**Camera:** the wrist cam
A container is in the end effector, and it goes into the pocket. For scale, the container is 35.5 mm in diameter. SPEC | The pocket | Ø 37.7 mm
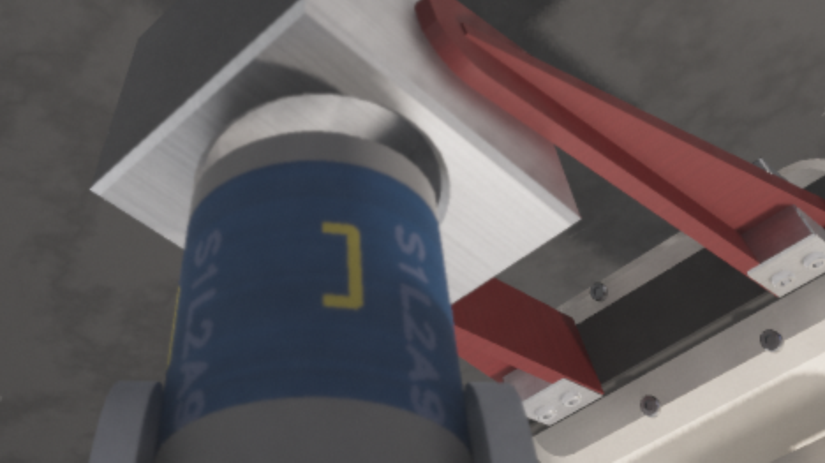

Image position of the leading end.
[313, 203]

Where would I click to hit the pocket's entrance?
[321, 196]

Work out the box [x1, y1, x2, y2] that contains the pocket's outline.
[201, 101, 442, 279]

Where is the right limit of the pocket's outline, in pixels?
[442, 195]

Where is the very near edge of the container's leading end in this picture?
[312, 130]

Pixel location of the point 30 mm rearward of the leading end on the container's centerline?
[313, 414]

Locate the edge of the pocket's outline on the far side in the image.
[321, 279]

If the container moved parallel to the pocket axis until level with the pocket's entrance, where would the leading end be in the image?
[313, 172]

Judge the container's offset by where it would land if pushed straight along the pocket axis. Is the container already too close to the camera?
Yes

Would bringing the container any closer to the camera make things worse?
Yes

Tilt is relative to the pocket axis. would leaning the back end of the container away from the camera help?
no
